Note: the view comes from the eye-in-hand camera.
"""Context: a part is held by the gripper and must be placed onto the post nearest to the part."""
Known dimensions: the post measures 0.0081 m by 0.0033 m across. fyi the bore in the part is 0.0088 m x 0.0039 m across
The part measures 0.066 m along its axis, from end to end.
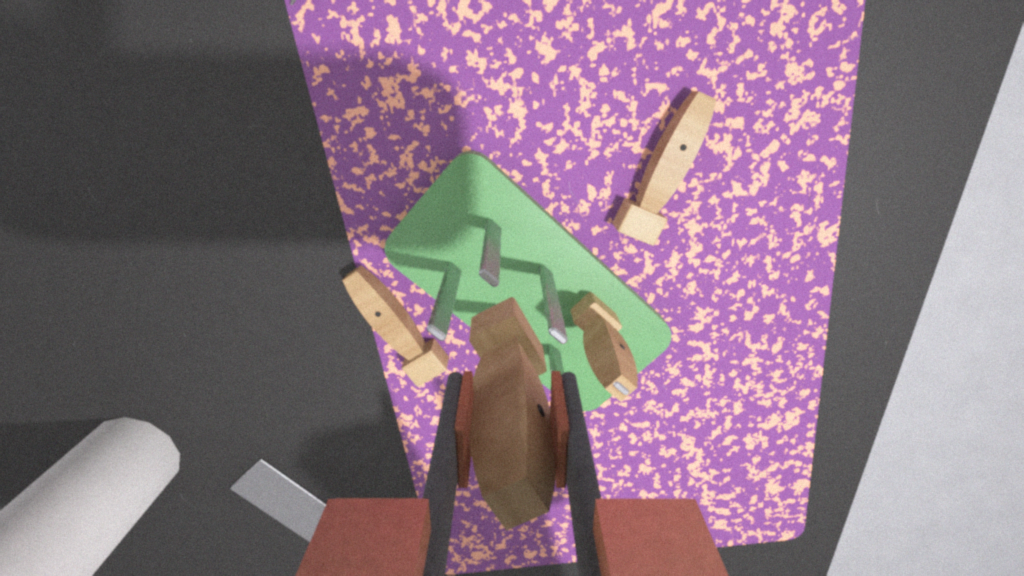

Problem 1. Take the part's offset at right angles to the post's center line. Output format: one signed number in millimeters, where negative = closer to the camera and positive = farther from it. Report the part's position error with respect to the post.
5.4
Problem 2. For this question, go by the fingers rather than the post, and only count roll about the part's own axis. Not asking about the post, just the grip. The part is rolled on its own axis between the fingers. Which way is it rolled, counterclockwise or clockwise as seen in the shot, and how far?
Counterclockwise, 28°
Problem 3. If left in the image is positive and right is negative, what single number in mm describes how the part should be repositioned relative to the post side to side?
+6.4 mm
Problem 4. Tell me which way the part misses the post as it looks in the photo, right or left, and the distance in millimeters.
Right, 6.4 millimeters
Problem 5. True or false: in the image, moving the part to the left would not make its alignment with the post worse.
True
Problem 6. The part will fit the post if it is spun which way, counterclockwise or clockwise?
counterclockwise
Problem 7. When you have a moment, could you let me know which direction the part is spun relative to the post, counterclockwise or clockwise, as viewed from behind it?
Clockwise
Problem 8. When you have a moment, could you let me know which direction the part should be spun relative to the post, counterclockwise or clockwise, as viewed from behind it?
Counterclockwise
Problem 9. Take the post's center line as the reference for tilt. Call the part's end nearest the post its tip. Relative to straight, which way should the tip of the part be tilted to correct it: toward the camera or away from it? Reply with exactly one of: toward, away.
toward
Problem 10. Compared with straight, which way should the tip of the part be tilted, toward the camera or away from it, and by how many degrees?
Toward the camera, 2°
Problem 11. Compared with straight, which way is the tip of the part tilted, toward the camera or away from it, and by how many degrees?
Away from the camera, 2°
